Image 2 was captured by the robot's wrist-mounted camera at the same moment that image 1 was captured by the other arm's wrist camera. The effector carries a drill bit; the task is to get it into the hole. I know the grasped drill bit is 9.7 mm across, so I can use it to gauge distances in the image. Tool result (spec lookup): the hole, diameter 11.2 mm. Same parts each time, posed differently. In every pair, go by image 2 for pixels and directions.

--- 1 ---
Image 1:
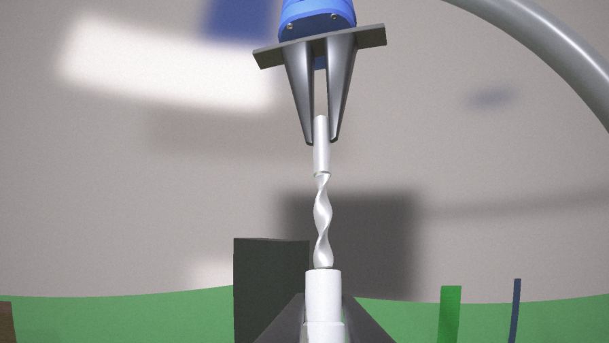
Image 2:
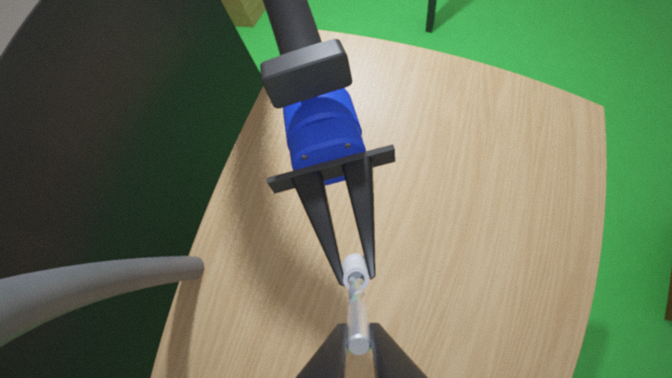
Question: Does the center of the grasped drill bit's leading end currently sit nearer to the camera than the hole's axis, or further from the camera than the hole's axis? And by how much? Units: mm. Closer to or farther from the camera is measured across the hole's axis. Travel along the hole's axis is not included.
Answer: 0 mm
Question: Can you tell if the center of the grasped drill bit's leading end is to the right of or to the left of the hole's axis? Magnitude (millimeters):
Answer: 0 mm
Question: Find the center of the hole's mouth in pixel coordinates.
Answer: [356, 279]

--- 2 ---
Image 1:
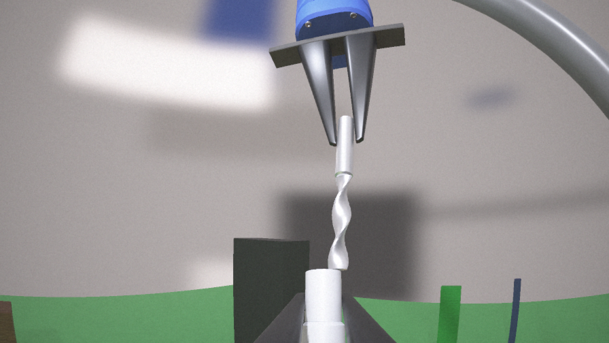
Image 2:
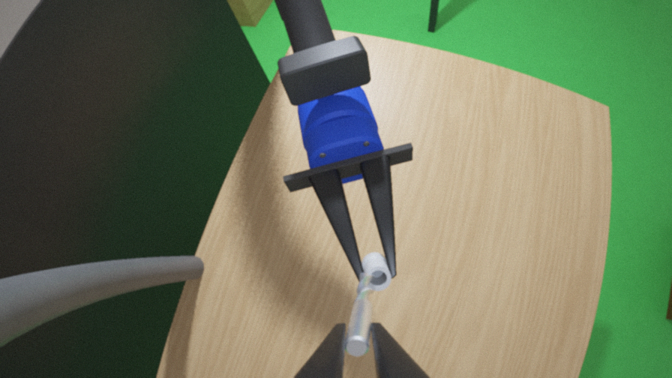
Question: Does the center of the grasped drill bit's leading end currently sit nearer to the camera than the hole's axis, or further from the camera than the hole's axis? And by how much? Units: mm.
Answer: nearer, 3 mm
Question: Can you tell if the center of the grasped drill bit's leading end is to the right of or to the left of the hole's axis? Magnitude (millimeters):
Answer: left, 7 mm
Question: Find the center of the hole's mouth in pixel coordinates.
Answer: [378, 278]

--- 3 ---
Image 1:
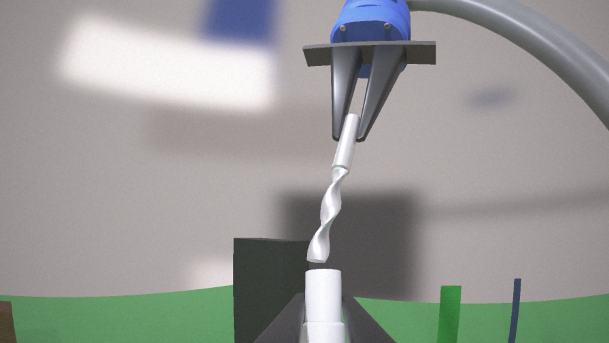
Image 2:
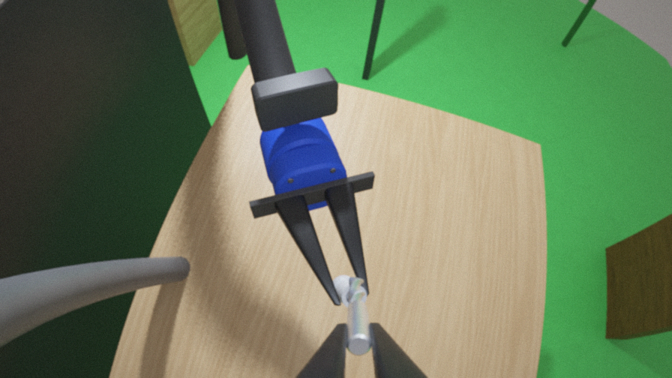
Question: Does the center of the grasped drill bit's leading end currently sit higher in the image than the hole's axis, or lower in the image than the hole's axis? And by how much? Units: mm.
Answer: higher, 11 mm
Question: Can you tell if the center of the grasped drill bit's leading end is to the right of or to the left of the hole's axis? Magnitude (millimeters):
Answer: 0 mm
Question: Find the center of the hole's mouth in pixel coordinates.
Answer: [354, 296]

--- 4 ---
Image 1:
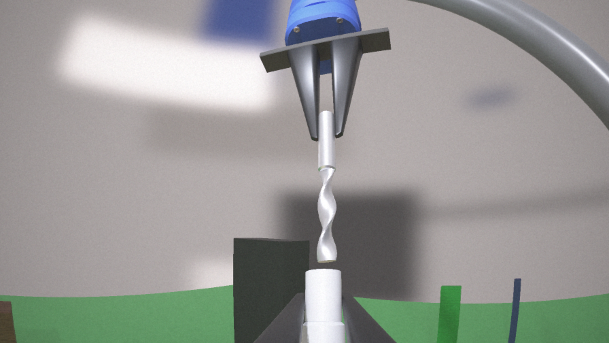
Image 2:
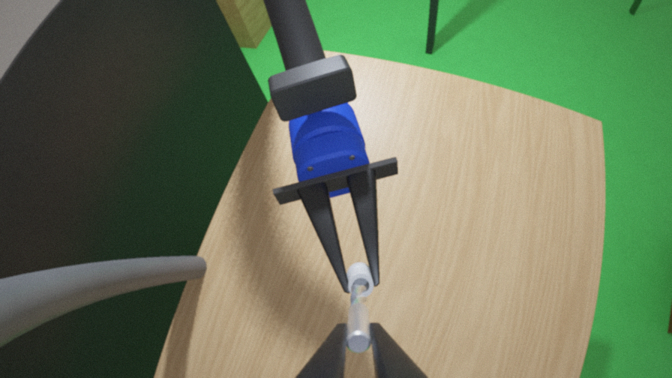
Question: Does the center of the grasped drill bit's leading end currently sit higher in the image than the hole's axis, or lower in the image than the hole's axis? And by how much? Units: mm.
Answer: 0 mm
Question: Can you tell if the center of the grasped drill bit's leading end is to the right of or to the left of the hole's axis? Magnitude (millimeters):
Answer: left, 2 mm
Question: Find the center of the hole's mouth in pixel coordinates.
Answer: [360, 285]
